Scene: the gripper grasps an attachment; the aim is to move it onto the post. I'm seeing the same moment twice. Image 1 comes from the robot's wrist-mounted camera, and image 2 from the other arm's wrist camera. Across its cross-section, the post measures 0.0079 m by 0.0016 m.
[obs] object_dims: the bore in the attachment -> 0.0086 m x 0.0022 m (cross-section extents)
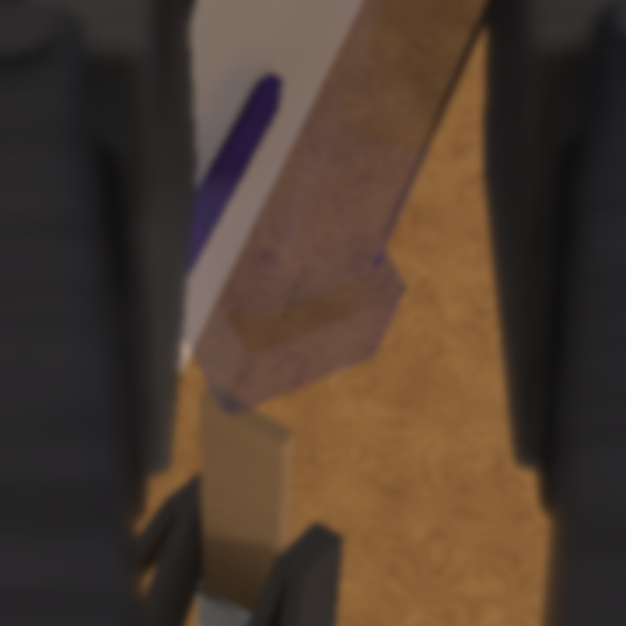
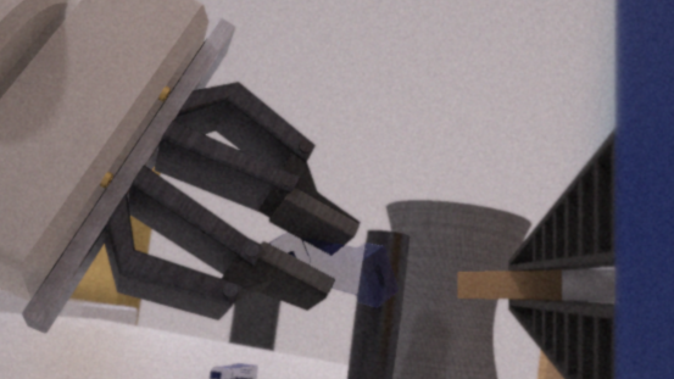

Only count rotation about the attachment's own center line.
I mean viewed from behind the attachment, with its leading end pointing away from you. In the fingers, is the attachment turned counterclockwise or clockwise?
counterclockwise

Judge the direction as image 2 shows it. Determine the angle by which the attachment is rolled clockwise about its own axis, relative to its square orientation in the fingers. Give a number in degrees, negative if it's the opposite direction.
27
